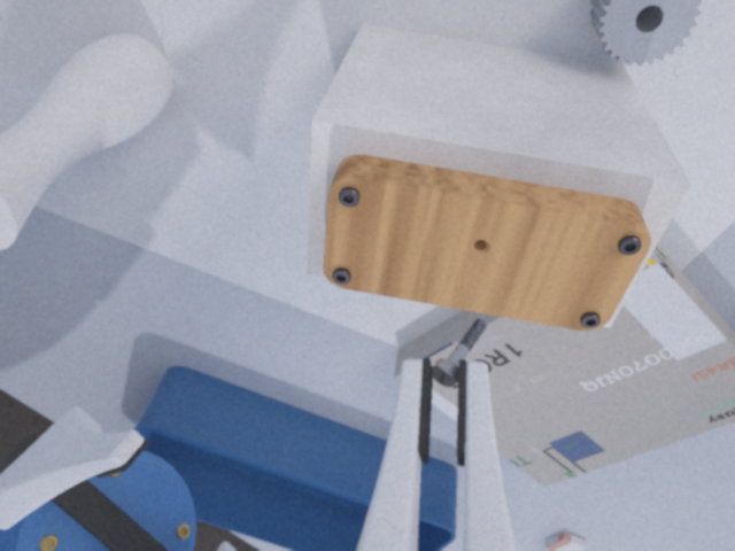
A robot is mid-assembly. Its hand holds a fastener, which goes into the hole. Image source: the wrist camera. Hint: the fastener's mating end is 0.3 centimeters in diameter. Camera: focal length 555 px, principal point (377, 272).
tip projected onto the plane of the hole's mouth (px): (480, 241)
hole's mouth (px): (480, 246)

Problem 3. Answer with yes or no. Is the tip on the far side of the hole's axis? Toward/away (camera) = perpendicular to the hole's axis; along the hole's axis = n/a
no

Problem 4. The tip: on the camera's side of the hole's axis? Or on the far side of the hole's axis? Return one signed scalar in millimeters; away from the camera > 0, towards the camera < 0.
-2
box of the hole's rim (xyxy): [473, 241, 487, 252]

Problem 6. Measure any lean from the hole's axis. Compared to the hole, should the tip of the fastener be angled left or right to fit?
Left.

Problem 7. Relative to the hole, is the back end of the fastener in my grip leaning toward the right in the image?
No
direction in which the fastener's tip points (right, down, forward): [0.57, -0.59, 0.58]
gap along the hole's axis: 29 mm
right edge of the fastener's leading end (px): (488, 325)
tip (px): (481, 323)

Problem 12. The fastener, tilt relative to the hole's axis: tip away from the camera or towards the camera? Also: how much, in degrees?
towards, 1°

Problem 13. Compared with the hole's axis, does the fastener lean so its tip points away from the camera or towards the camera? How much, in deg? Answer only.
towards, 1°

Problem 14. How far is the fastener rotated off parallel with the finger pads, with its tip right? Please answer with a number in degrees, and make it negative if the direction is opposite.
27
